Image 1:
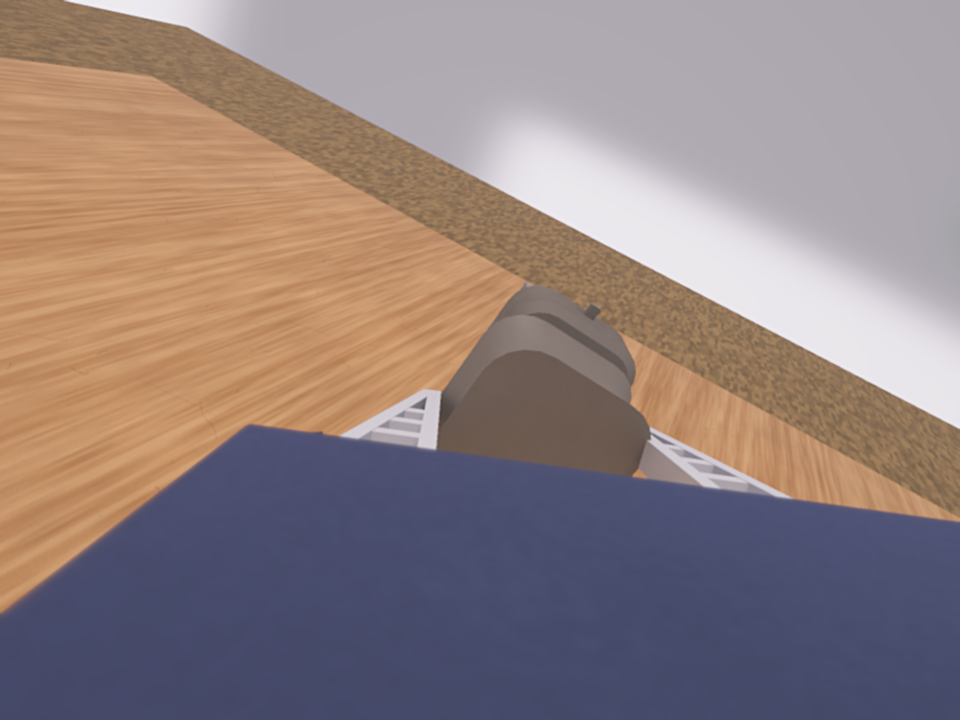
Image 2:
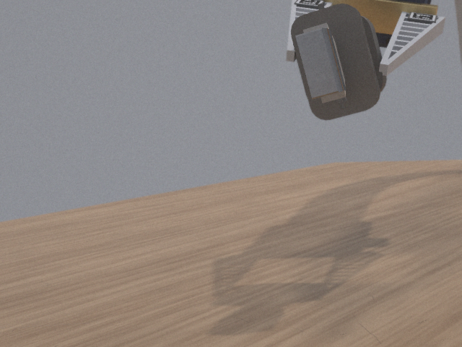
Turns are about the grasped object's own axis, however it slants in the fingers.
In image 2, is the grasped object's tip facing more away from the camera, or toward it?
Toward
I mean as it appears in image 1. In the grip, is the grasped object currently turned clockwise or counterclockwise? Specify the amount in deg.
Clockwise, 24°
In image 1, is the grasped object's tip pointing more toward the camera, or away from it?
Away
